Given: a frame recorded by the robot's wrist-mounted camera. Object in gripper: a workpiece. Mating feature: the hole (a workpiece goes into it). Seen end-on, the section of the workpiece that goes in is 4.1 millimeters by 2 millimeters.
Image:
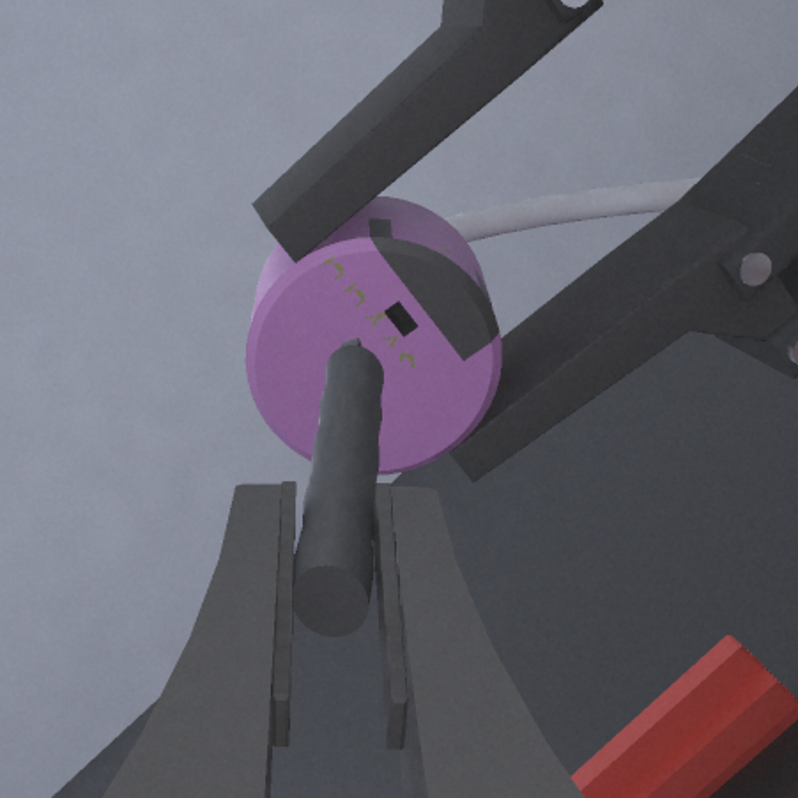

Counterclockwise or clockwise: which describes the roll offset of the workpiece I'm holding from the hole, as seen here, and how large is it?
Clockwise, 16.2°.
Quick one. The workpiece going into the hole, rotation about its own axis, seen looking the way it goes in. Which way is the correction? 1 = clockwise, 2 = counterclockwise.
2
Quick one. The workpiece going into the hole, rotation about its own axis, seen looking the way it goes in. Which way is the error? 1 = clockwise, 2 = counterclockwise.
1
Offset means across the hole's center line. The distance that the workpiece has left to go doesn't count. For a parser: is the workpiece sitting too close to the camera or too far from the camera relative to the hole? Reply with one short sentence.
It is too close to the camera.
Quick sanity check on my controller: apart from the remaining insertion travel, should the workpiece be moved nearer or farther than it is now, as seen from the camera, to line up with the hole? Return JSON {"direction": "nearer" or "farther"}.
{"direction": "farther"}
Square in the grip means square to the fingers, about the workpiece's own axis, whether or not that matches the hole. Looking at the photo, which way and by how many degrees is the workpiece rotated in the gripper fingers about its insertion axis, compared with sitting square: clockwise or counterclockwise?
counterclockwise, 23.0°
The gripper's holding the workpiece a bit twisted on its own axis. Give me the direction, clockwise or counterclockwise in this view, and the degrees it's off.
Counterclockwise, 23.0°
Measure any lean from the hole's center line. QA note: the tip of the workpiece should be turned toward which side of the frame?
Left
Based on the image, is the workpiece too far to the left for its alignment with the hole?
Yes
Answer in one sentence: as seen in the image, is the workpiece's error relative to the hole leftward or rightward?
Its error is leftward.
